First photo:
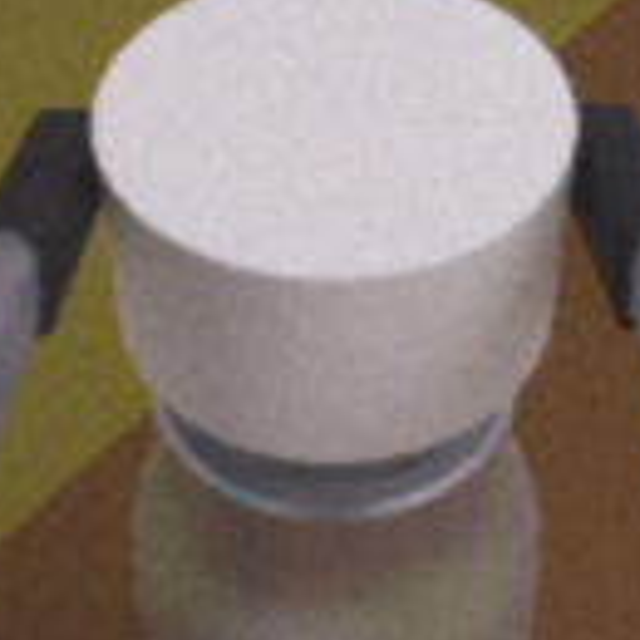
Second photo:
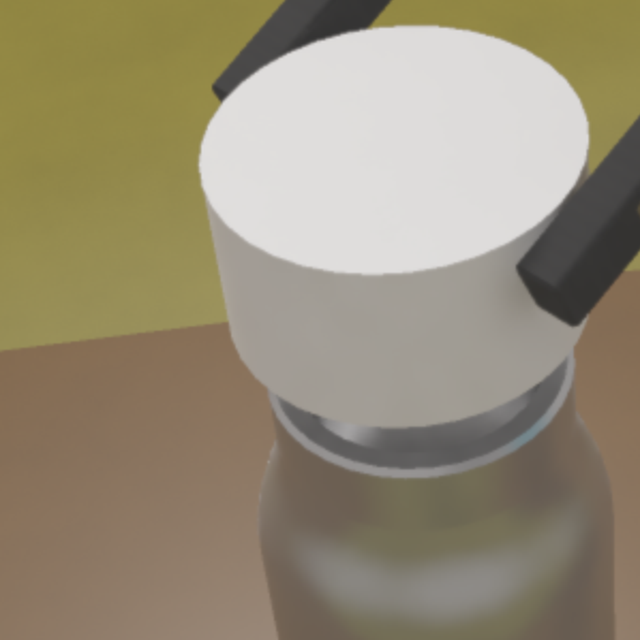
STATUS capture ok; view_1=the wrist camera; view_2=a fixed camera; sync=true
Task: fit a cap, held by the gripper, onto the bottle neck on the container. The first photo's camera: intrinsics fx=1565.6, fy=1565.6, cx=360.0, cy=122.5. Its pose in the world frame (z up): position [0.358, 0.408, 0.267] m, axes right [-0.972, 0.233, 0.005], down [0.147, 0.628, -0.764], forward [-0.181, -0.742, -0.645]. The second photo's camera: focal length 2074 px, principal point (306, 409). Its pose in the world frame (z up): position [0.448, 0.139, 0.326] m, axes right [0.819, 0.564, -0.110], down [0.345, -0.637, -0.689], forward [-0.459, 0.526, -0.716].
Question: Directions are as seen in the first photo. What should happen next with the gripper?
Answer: It's lined up and straight, so guide it straight on.
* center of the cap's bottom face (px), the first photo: (335, 289)
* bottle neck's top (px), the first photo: (333, 362)
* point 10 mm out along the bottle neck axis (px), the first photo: (333, 300)
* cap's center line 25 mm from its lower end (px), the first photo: (334, 108)
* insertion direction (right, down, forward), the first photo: [-0.01, 0.76, 0.65]
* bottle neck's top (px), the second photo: (418, 359)
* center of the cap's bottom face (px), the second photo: (408, 297)
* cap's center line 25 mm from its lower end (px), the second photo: (392, 144)
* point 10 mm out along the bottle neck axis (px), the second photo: (413, 304)
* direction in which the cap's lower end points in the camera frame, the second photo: [0.11, 0.69, 0.72]
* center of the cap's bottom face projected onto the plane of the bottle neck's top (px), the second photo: (414, 360)
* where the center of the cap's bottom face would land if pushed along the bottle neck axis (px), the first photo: (336, 359)
